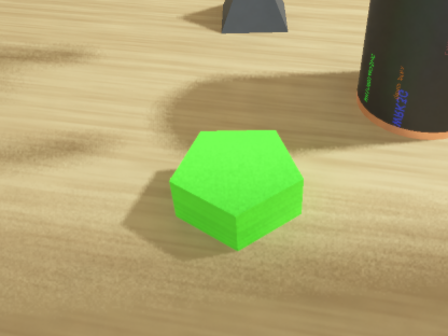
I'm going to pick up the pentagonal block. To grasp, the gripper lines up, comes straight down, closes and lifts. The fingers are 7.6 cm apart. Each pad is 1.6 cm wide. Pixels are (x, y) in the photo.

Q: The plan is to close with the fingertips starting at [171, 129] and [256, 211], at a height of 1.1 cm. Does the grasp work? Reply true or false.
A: false
